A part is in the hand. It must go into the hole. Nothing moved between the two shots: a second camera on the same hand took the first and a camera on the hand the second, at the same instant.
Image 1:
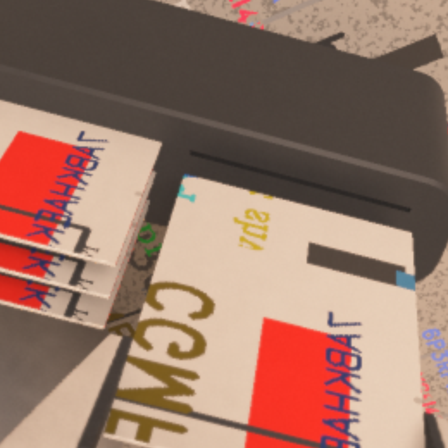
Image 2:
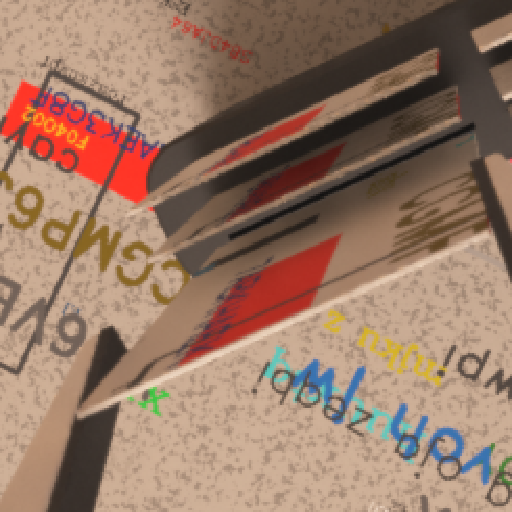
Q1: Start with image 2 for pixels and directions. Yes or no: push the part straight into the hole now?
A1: Yes. It's lined up and straight, so guide it straight in.

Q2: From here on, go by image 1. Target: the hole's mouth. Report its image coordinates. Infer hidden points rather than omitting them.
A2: [300, 181]

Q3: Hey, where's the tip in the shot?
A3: [298, 204]

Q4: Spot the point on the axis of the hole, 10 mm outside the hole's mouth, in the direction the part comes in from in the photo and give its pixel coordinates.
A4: [298, 202]

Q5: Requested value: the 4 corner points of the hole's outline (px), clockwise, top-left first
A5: [195, 151], [407, 207], [405, 211], [193, 156]

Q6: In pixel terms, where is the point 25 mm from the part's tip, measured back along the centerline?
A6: [291, 265]

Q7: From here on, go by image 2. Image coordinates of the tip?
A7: [345, 192]

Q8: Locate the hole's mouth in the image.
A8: [350, 182]

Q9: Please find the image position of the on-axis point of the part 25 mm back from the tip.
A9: [331, 219]

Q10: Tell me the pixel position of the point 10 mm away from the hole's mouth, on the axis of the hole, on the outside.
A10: [346, 191]

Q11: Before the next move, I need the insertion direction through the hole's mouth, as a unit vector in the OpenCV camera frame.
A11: [0.10, -0.03, 0.99]

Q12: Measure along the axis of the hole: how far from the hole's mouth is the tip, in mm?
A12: 10.8 mm

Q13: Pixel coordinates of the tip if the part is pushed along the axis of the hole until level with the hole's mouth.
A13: [349, 182]

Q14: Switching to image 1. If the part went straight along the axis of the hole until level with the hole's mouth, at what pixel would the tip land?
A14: [301, 181]
